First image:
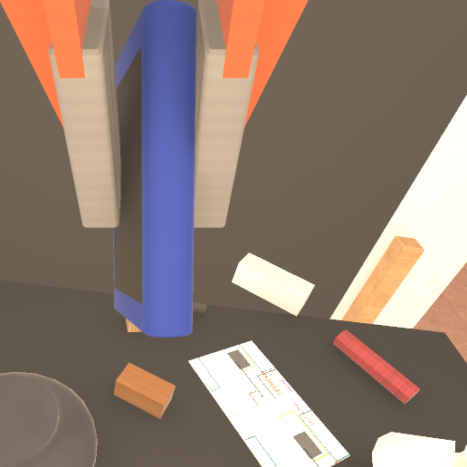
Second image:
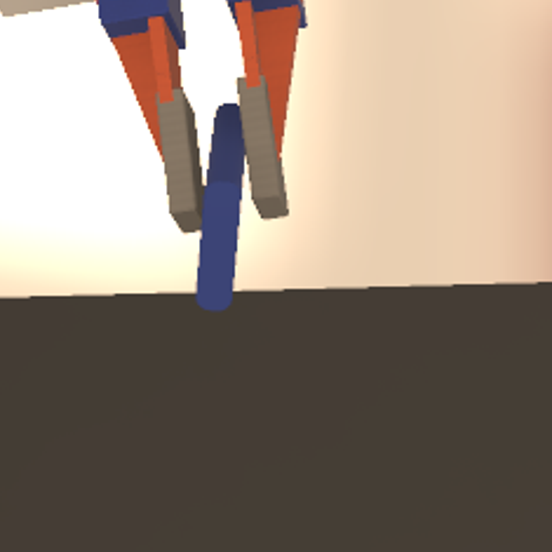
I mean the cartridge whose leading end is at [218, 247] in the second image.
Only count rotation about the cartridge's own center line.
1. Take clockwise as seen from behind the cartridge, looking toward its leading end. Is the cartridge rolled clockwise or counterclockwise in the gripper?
counterclockwise
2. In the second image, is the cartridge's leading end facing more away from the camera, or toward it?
toward
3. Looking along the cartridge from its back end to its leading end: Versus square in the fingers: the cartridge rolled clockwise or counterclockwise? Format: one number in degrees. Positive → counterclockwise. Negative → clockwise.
16
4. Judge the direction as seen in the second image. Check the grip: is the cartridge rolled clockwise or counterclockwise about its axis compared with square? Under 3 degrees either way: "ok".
clockwise
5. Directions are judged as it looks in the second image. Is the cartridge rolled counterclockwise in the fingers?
no
